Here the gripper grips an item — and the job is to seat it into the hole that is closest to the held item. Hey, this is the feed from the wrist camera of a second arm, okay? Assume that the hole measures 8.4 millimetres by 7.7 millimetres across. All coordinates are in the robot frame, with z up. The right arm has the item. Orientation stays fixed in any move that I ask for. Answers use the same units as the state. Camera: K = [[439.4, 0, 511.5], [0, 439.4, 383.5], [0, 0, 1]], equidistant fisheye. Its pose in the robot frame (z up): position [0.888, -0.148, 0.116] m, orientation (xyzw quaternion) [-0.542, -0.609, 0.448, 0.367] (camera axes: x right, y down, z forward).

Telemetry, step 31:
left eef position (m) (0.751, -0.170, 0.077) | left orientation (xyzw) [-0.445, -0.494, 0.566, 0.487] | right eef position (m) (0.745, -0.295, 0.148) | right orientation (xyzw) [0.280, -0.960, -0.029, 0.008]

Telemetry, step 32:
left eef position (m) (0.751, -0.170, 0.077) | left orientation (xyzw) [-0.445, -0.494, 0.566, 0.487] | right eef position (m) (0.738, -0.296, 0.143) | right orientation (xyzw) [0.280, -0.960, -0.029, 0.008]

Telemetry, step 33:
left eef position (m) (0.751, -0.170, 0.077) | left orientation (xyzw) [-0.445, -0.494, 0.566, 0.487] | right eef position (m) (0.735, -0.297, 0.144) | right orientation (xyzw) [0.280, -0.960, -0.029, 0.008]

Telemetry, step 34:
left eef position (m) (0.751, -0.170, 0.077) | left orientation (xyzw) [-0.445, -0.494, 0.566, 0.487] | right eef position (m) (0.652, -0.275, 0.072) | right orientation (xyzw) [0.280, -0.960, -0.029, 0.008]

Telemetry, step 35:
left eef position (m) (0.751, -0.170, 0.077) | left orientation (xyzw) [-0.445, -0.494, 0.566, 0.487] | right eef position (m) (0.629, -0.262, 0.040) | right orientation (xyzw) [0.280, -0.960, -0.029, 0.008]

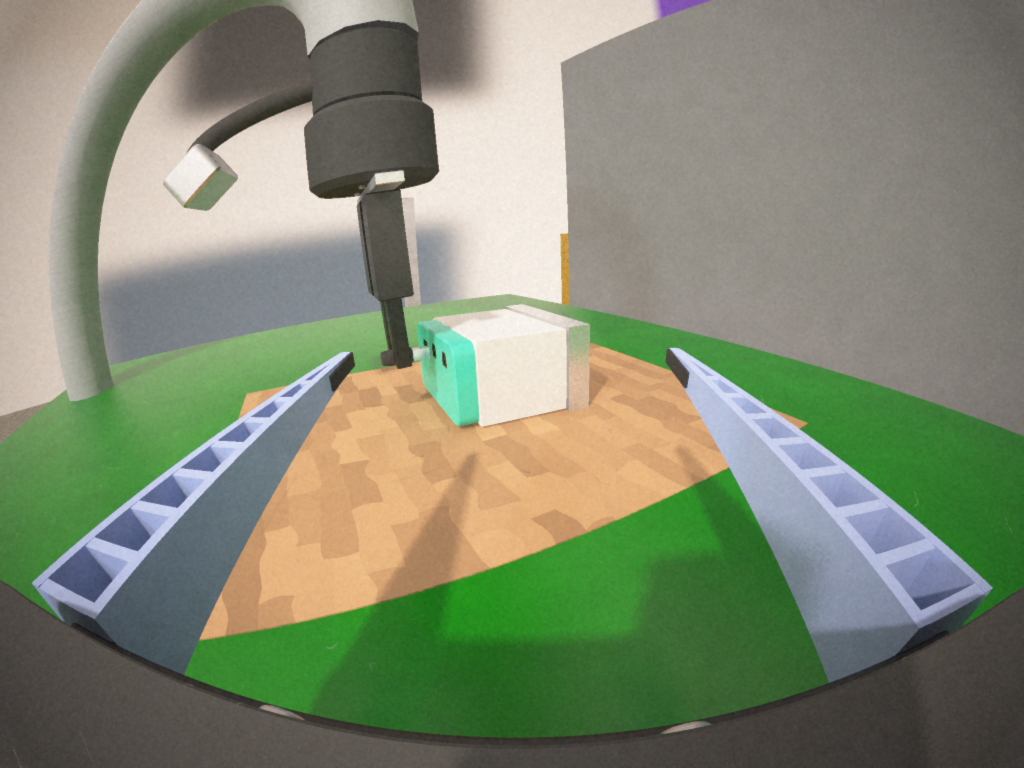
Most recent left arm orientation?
[-0.445, -0.494, 0.566, 0.487]
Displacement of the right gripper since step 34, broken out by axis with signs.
(-0.023, 0.013, -0.032)
